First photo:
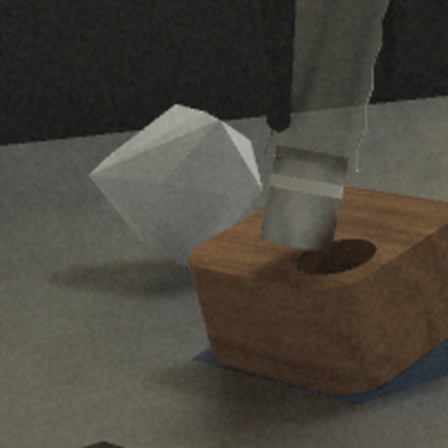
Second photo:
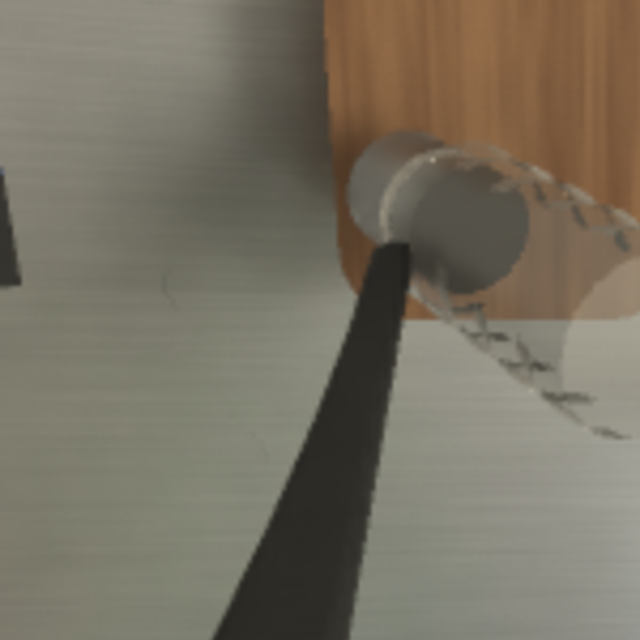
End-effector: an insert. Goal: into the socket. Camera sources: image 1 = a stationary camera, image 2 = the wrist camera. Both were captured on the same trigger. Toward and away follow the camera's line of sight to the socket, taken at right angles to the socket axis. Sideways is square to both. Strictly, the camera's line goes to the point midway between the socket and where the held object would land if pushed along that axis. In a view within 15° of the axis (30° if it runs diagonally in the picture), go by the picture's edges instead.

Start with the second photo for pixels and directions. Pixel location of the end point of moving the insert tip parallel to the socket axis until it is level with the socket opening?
(406, 179)
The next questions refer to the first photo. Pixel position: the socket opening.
(336, 256)
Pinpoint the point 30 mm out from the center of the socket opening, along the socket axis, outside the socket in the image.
(312, 152)
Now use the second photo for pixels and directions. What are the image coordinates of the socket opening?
(446, 225)
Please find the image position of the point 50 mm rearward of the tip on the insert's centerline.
(550, 283)
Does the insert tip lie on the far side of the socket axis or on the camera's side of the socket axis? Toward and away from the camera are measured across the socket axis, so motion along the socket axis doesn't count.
camera's side
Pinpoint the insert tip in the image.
(402, 187)
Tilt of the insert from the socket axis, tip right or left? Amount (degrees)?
left, 28°
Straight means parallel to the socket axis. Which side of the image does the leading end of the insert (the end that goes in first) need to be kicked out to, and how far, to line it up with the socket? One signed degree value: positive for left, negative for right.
-28°
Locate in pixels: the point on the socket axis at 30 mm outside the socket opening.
(426, 284)
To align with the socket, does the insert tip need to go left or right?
right
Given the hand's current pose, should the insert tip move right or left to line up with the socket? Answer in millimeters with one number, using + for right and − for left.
9.0
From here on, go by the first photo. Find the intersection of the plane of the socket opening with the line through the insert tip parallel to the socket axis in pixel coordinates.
(298, 262)
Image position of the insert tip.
(295, 246)
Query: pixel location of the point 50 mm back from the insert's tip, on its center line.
(329, 61)
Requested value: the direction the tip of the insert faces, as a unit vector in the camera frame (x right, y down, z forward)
[-0.18, 0.98, -0.02]
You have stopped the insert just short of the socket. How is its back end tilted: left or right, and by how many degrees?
Right, 23°
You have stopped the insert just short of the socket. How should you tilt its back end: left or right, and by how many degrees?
Left, 23°
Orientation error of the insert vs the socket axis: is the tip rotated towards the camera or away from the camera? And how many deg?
towards, 20°
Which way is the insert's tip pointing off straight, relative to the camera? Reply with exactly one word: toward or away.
toward
